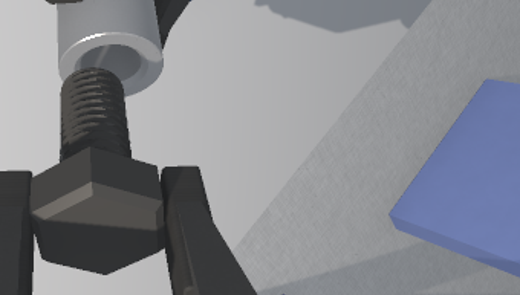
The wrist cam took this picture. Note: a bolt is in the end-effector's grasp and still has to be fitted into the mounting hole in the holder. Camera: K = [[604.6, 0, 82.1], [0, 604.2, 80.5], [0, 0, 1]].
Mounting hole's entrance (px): [111, 68]
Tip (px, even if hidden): [92, 90]
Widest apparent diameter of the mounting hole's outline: 62 px
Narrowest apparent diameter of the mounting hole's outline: 39 px
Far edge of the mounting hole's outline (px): [112, 87]
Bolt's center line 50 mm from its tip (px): [99, 222]
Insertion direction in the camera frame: [-0.04, -0.79, 0.61]
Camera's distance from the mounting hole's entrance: 19.9 cm
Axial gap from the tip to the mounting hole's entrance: 12.9 mm
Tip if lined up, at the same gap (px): [114, 100]
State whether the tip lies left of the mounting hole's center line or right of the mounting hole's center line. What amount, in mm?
Left, 6.6 mm
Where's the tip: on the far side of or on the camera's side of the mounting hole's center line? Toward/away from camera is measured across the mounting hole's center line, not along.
Camera's side
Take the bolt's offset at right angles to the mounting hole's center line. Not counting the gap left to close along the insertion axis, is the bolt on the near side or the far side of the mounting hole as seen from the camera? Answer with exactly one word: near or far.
near
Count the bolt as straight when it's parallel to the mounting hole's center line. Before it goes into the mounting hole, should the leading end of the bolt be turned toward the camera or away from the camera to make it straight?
toward
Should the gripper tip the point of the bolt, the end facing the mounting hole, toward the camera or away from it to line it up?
Toward the camera
